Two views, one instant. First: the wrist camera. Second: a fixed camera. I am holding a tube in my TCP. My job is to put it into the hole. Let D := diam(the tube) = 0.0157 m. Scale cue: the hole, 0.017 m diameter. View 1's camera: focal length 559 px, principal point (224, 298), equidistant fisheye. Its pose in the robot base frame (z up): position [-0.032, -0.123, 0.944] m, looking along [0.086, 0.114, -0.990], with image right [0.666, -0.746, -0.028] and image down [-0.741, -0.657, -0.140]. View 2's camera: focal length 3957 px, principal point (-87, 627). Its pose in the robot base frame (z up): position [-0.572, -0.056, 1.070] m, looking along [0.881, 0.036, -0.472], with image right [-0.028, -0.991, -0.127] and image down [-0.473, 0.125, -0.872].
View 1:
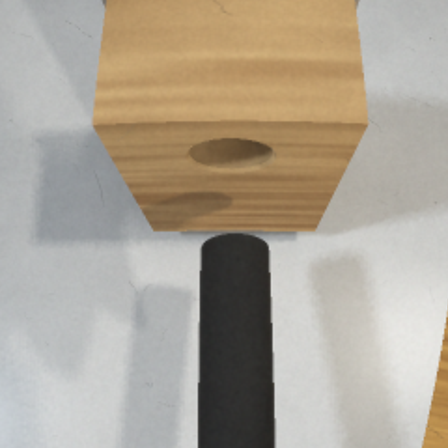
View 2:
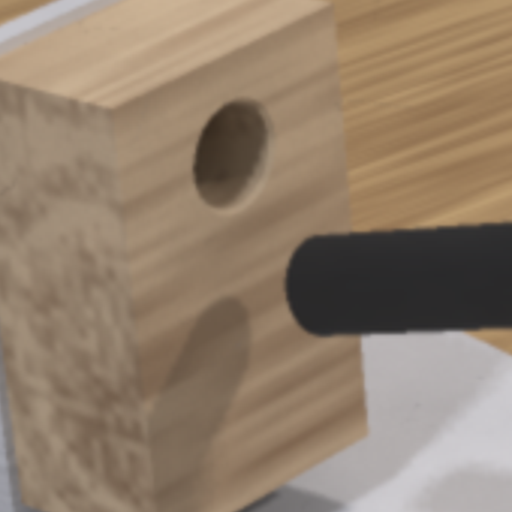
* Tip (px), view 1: (234, 250)
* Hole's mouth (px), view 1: (230, 156)
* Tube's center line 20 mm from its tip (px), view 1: (235, 332)
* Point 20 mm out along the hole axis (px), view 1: (230, 252)
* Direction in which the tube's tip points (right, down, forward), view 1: [0.00, -0.92, 0.39]
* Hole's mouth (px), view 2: (234, 156)
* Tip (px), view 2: (321, 285)
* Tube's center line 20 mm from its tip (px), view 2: (415, 280)
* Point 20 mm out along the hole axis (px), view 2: (331, 181)
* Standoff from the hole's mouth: 15.4 mm
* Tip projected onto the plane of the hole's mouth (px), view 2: (248, 265)
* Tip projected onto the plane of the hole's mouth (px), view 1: (235, 187)
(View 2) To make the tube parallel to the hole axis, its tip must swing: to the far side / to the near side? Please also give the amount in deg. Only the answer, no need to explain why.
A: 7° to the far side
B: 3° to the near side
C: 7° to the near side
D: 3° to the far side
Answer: C
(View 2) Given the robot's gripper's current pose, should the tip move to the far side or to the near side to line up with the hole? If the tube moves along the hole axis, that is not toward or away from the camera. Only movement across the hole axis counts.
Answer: Near side
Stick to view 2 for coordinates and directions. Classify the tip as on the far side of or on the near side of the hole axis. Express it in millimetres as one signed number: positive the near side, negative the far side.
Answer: -10.1
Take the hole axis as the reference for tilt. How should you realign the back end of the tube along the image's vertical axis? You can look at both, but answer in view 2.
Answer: Tilt it down
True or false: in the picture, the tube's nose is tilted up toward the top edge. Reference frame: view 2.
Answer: False
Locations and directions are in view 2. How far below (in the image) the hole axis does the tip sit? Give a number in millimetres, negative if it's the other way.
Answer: 15.6
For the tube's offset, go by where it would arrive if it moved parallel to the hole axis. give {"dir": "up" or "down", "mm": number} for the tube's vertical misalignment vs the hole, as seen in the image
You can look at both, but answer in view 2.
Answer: {"dir": "down", "mm": 15.6}
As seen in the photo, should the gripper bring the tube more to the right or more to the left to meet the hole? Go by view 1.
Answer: It should bring it more to the left.
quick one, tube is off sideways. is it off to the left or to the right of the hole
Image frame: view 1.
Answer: to the right
